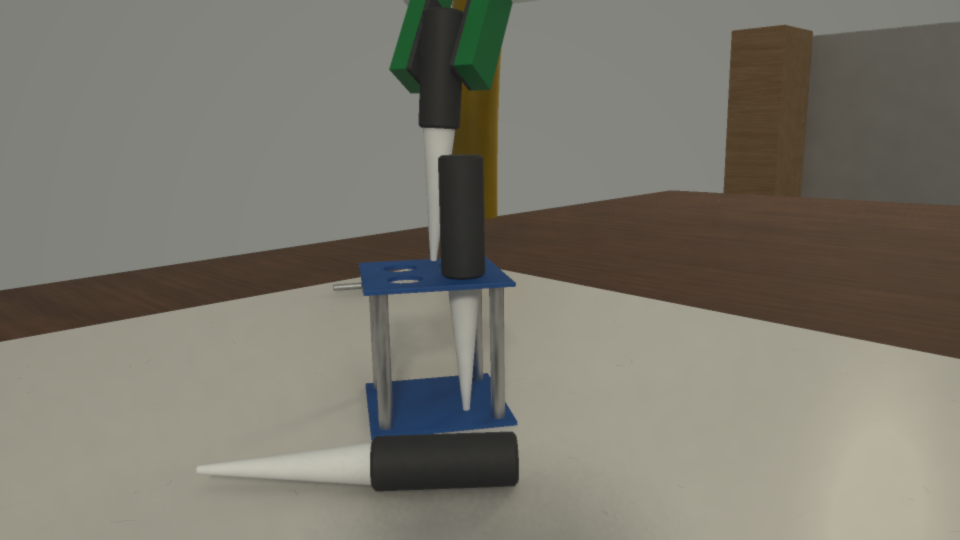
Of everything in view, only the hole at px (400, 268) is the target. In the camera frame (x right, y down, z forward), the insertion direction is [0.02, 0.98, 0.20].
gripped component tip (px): (433, 260)
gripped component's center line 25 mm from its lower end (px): (436, 194)
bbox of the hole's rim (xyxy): [383, 264, 416, 271]
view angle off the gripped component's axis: 80°
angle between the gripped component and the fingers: 28°
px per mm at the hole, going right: 2.7
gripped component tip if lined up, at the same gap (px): (399, 265)
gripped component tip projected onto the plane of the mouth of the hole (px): (433, 263)
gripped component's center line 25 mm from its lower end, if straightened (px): (431, 194)
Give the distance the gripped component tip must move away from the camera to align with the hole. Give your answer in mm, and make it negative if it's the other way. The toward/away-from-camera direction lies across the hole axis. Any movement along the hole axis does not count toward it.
-7
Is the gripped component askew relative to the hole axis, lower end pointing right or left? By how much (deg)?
4° left
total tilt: 4°
